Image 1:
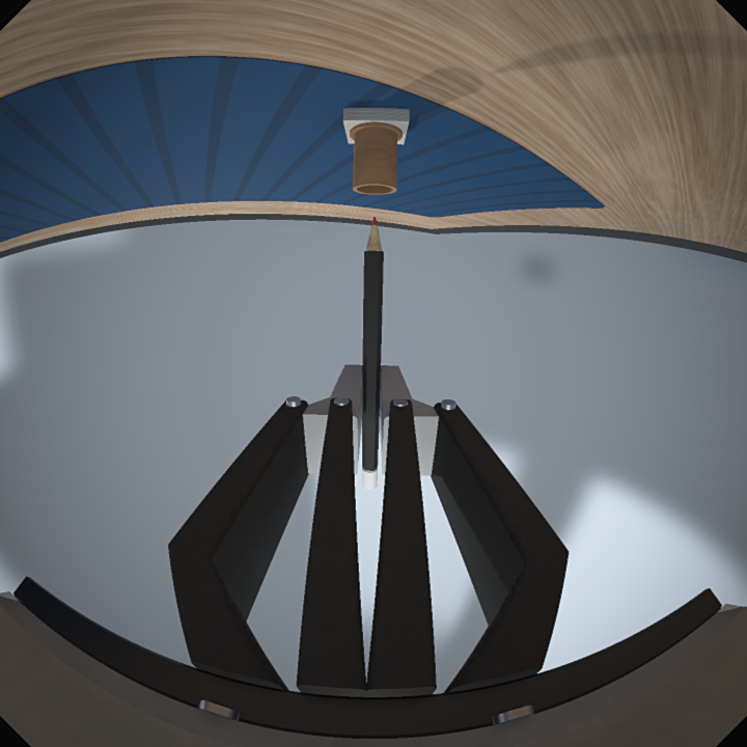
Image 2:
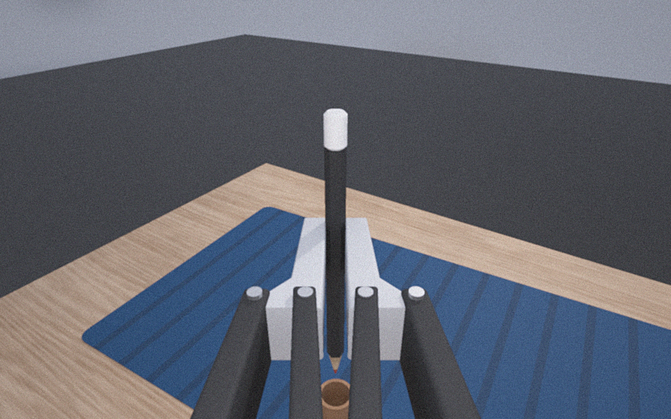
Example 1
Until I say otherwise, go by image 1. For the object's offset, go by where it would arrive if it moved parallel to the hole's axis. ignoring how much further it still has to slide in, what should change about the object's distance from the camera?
make it closer
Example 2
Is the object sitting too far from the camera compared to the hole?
Yes
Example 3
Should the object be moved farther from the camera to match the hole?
No
